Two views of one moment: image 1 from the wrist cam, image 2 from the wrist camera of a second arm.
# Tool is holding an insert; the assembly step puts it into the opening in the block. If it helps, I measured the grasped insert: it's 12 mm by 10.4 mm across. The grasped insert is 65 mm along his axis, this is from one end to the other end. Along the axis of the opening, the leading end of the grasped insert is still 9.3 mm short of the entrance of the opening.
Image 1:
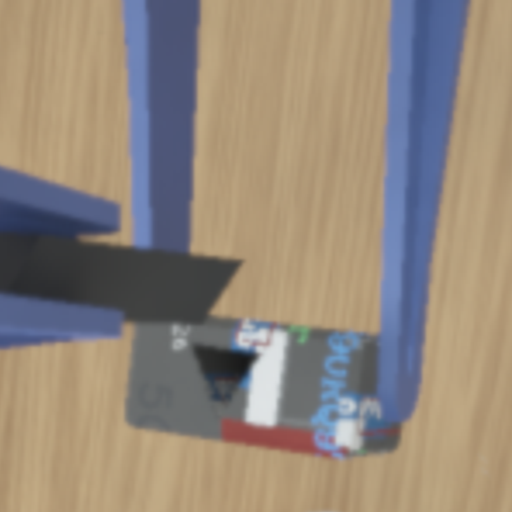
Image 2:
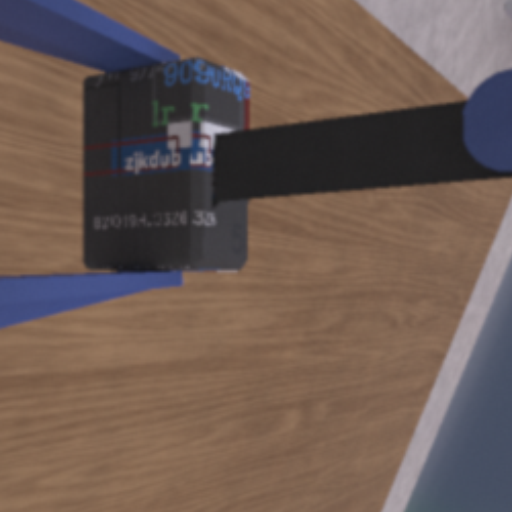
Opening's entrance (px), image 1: (223,370)
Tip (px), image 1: (207,279)
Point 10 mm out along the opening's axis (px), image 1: (198,369)
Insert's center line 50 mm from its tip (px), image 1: (56,266)
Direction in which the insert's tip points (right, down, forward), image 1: [0.45, -0.14, 0.88]
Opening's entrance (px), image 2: (223,178)
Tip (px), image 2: (224,170)
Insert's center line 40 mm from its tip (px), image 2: (443,147)
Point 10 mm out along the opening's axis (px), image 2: (266,174)
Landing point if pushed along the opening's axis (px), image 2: (182,173)
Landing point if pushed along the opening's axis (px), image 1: (230,283)
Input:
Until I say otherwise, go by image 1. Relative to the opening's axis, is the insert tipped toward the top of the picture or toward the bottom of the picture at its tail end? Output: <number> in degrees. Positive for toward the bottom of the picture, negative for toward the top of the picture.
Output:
+1.9
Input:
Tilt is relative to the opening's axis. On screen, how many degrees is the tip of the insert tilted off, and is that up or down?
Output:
1.9°, up
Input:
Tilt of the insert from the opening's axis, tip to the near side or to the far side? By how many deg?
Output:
Far side, 1.1°
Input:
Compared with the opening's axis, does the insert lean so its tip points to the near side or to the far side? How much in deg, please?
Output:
Far side, 1.1°
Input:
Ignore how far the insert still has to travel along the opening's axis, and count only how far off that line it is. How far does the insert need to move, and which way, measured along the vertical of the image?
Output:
14.0 mm toward the bottom
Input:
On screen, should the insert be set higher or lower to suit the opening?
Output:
lower
